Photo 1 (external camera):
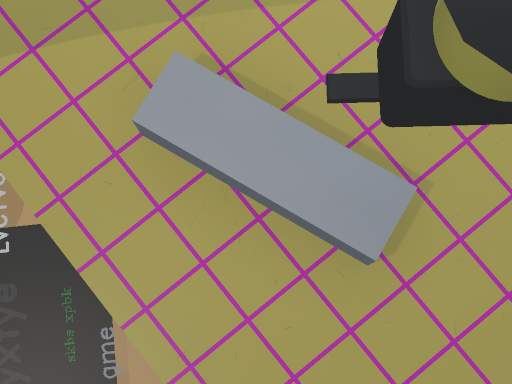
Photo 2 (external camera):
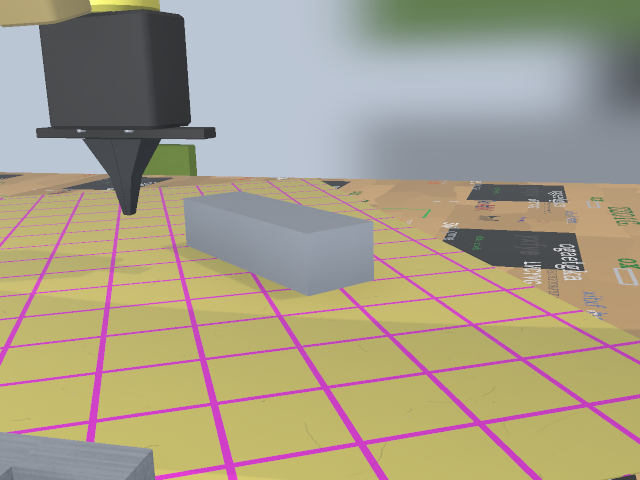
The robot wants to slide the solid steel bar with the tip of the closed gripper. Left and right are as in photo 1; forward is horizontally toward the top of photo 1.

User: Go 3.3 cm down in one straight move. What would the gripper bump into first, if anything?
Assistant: The table
